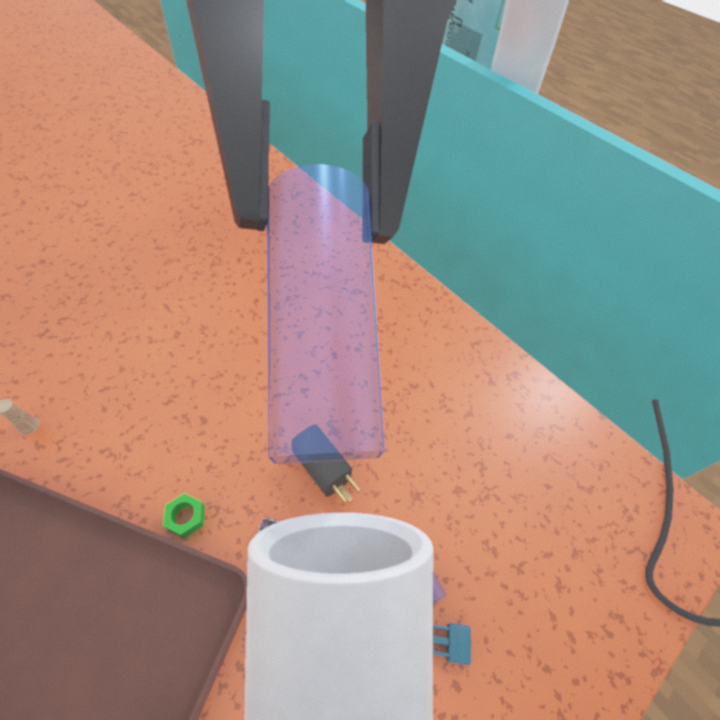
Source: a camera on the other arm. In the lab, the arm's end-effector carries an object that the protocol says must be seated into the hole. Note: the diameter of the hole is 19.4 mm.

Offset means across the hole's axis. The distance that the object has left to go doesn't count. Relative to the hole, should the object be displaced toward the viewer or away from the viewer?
Toward the viewer

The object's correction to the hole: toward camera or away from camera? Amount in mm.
Toward camera, 8.0 mm.

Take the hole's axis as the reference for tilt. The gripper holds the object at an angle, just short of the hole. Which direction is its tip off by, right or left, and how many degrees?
Right, 3 degrees

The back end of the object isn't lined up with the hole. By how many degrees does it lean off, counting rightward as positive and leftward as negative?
-3°

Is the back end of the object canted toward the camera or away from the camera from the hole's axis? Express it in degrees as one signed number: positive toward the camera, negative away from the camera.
-10

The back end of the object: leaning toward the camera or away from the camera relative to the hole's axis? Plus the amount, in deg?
Away, 10 deg

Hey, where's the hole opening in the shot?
(341, 538)

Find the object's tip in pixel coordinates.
(327, 460)

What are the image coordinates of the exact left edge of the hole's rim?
(269, 539)

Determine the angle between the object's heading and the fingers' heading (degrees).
10 deg

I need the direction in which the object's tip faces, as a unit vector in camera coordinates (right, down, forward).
[0.05, 0.97, -0.22]

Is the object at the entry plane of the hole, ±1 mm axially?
No

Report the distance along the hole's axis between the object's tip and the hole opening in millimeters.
9.1 mm

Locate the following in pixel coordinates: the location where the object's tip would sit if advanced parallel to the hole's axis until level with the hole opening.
(326, 520)

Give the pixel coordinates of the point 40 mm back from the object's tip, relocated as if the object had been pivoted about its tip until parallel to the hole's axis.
(330, 208)
